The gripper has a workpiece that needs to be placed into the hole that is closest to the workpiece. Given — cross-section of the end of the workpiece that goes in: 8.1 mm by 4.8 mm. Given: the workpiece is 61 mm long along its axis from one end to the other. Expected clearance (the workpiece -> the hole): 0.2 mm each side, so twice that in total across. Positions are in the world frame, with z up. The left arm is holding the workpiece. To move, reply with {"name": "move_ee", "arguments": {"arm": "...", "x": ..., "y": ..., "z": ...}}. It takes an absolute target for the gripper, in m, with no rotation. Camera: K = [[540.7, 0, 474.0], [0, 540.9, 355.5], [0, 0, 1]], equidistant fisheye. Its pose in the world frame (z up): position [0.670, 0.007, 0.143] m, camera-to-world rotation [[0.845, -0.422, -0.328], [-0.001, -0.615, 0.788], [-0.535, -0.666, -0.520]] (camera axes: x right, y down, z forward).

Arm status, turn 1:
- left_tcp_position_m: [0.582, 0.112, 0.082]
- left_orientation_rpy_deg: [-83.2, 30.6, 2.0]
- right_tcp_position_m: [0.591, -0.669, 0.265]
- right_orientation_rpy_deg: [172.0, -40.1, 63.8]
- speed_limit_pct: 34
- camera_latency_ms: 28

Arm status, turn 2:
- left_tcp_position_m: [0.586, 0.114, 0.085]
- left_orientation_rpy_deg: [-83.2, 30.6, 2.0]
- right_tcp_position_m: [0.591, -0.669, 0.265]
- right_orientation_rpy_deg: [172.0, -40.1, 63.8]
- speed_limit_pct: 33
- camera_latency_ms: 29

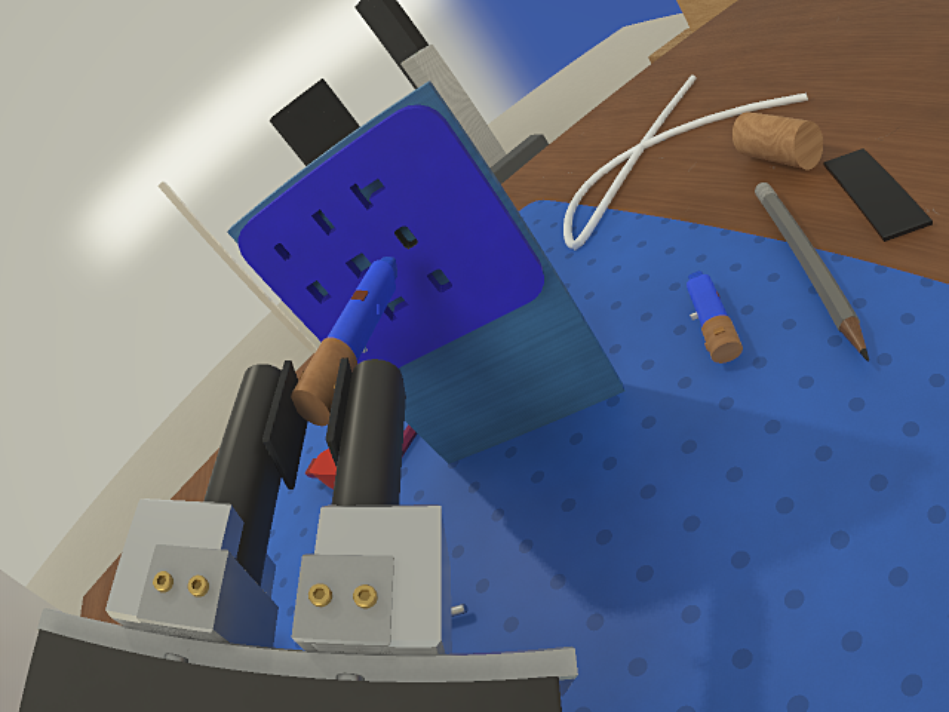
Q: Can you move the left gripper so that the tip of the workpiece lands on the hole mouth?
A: {"name": "move_ee", "arguments": {"arm": "left", "x": 0.588, "y": 0.136, "z": 0.083}}
